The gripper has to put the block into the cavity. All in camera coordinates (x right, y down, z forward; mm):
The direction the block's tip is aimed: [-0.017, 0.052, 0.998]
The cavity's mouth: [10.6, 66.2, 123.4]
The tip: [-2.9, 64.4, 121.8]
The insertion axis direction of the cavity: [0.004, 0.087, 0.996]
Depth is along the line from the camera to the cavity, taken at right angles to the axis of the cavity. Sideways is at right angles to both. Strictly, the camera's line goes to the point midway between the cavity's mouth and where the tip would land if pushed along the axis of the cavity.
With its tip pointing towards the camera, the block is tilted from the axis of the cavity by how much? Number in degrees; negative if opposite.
2.1
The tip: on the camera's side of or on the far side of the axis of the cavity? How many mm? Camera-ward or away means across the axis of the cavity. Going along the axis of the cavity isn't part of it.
Camera's side, 2.5 mm
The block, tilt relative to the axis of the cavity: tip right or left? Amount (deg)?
Left, 1.1°
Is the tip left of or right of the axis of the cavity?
Left
